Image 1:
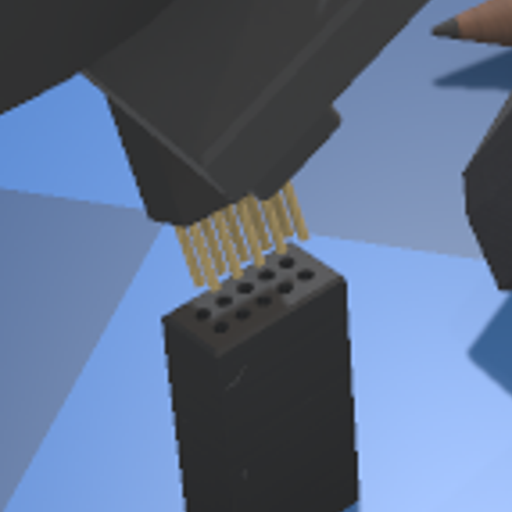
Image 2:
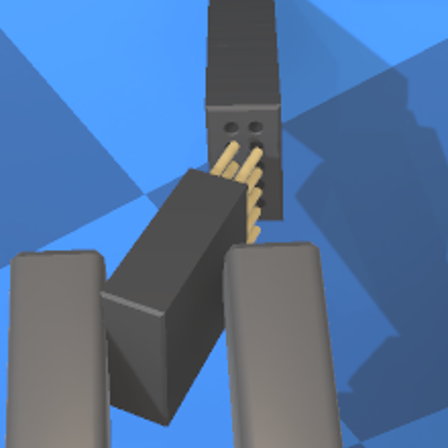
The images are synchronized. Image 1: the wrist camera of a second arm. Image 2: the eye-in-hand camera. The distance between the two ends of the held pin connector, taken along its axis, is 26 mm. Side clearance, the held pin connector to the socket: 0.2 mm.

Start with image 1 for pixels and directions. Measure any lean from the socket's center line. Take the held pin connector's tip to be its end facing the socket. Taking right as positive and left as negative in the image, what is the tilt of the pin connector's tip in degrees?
12.7°

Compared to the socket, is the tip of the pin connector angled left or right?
Right.

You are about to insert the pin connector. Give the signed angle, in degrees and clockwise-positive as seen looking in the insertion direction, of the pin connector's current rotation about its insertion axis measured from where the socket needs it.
+2.7°

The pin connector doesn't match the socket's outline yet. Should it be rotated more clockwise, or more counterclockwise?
It should be rotated more counterclockwise.

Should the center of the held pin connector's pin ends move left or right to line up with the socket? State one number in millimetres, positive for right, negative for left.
-0.1

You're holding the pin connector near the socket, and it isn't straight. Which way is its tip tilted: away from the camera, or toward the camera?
toward

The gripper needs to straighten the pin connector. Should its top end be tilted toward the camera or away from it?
toward
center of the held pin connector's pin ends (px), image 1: (252, 262)
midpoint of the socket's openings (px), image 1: (254, 294)
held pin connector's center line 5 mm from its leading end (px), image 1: (235, 212)
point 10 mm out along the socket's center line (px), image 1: (246, 207)
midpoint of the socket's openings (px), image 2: (245, 167)
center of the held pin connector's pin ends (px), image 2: (245, 188)
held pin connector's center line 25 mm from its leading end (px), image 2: (137, 356)
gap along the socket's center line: 3.7 mm
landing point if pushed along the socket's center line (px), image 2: (245, 165)
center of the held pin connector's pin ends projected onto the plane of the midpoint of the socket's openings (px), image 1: (255, 293)
